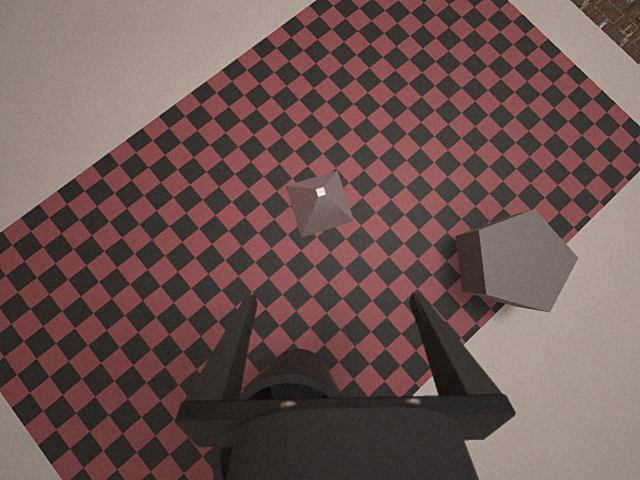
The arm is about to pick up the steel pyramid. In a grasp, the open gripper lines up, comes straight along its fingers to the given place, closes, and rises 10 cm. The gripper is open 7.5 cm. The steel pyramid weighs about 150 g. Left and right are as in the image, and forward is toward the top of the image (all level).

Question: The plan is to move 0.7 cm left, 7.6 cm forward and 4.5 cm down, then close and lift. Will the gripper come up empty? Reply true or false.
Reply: true

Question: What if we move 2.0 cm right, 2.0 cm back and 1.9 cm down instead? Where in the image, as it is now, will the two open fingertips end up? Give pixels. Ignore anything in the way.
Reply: [298, 332] and [433, 330]

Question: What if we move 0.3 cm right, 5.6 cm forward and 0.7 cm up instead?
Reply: [263, 182] and [417, 182]
